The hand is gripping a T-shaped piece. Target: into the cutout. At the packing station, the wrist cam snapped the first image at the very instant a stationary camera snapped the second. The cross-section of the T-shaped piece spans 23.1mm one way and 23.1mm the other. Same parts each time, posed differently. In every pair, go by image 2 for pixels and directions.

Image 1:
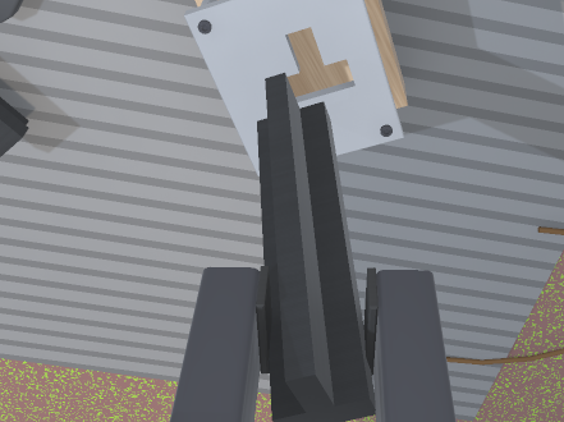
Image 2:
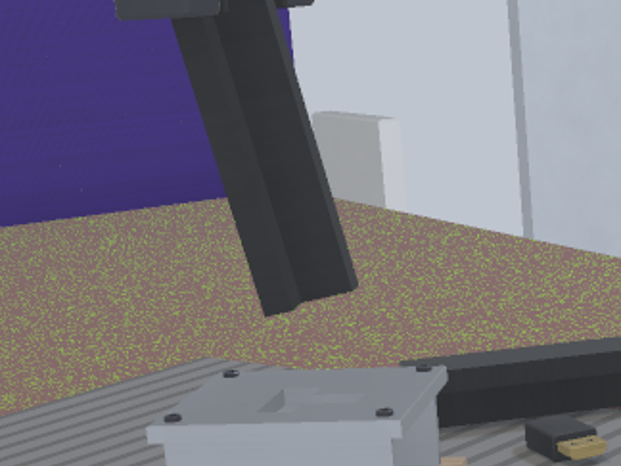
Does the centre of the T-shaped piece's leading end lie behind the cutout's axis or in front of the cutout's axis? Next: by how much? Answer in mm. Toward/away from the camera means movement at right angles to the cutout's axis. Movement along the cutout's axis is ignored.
behind, 6 mm
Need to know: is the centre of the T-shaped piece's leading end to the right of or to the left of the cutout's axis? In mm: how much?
right, 3 mm
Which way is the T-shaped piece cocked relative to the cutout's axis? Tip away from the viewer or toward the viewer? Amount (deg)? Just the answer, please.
0°
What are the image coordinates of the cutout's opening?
[315, 399]
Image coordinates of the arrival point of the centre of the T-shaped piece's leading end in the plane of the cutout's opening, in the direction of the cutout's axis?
[326, 392]

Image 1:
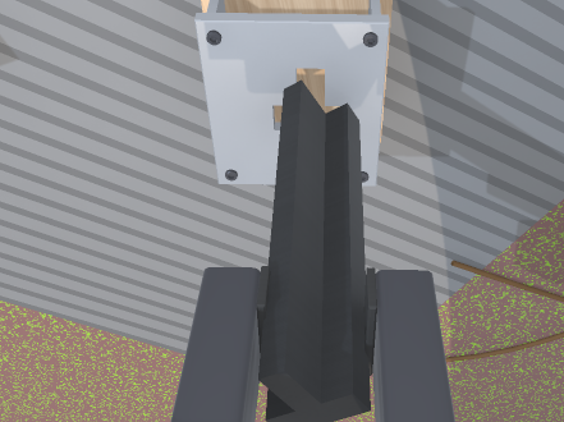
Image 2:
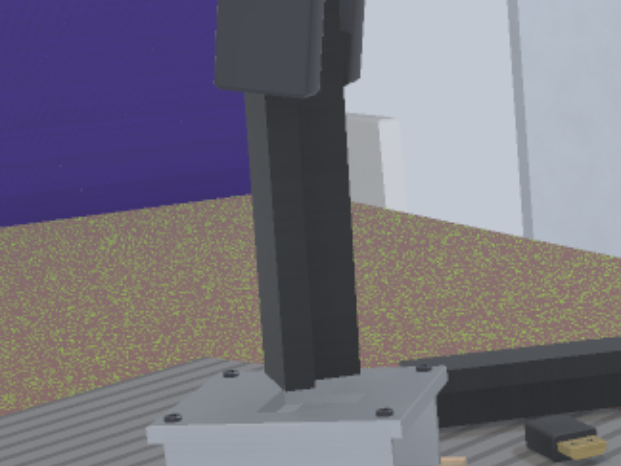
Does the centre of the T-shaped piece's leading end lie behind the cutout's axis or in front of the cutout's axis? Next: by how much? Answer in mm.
in front, 1 mm
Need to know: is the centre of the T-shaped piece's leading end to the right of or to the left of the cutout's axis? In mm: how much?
right, 1 mm
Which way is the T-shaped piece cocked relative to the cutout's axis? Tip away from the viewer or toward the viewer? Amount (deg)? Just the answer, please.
away, 1°
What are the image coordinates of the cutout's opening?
[315, 399]
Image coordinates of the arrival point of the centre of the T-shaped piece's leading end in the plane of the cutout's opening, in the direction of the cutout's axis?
[318, 399]

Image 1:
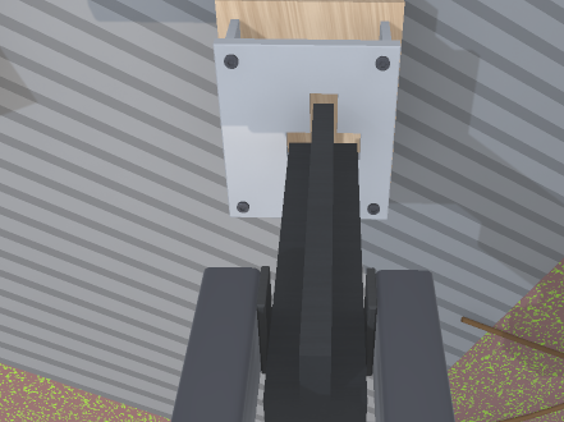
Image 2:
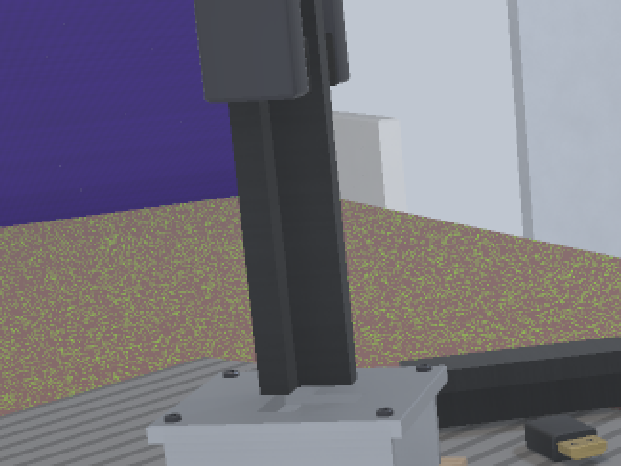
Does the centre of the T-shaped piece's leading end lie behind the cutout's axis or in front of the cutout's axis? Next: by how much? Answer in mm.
0 mm
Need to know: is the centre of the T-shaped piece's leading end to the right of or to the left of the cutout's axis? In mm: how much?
0 mm
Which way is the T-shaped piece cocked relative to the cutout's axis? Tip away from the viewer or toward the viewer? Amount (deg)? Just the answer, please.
0°
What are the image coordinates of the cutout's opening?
[315, 399]
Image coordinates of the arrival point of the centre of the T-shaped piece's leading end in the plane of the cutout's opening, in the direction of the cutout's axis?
[315, 399]

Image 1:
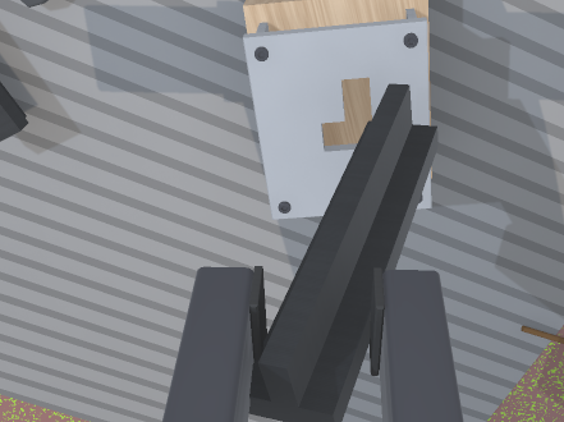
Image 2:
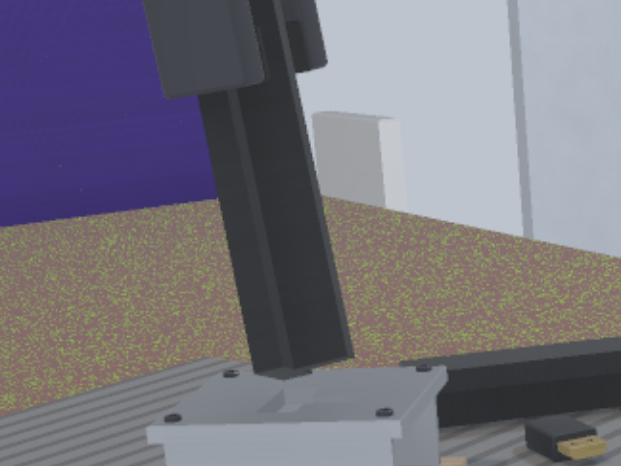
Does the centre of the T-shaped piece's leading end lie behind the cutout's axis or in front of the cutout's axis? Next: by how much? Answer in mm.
in front, 15 mm
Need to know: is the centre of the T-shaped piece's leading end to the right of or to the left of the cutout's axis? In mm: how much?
0 mm
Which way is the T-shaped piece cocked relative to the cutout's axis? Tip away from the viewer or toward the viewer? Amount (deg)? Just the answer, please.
toward, 21°
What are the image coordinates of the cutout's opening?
[315, 399]
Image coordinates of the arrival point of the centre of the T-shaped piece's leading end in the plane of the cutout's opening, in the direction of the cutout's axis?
[314, 412]

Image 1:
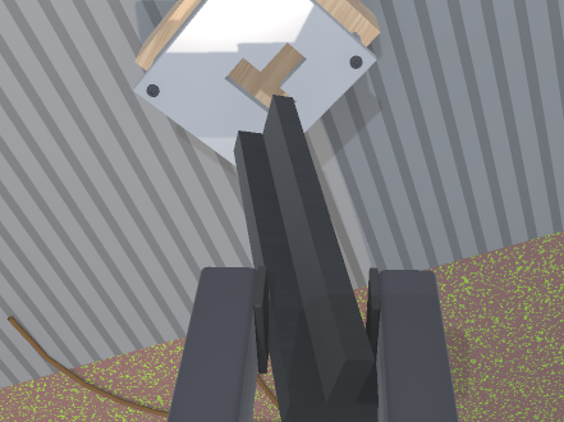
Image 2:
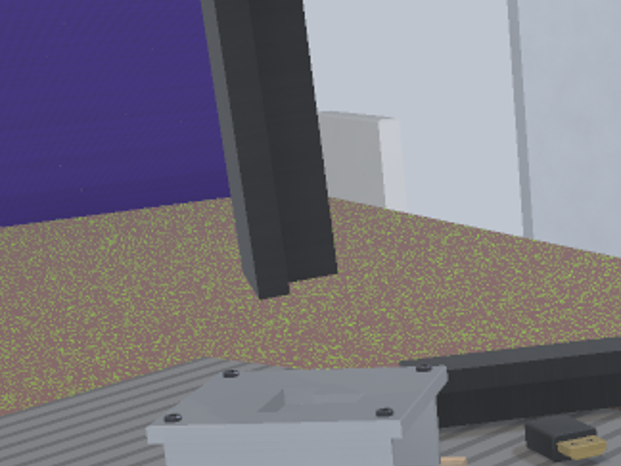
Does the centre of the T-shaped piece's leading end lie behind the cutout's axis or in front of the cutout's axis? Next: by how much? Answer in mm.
in front, 2 mm
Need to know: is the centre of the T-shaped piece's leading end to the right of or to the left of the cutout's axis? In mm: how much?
left, 3 mm
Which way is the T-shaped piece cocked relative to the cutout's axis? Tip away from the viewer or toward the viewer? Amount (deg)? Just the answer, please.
away, 11°
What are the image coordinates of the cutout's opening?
[315, 399]
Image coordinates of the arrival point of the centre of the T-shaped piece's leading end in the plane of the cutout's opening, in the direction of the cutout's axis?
[306, 401]

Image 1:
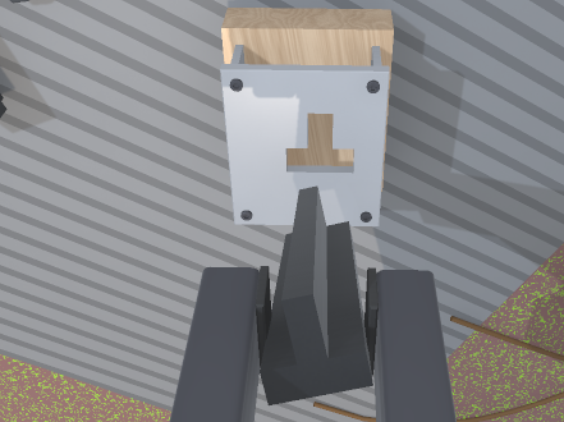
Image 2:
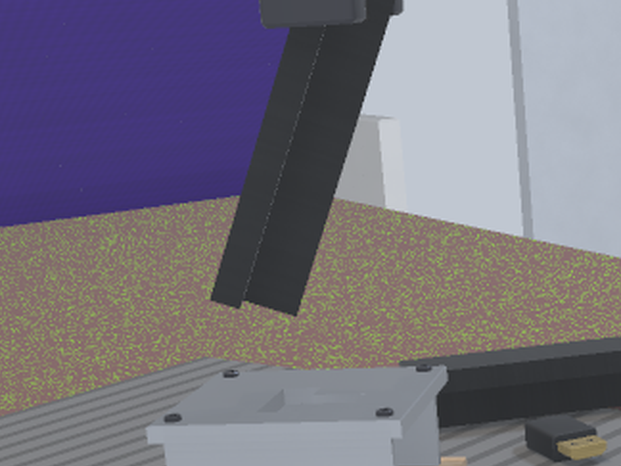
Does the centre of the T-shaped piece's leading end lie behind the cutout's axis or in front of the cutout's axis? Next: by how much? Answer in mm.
behind, 5 mm
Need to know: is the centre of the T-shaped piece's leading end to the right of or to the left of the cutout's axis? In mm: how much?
left, 13 mm
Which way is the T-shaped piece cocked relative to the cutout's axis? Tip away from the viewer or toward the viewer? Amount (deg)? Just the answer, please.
away, 8°
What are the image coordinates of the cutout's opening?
[315, 399]
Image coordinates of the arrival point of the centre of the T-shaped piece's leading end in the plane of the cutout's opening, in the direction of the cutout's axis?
[267, 399]
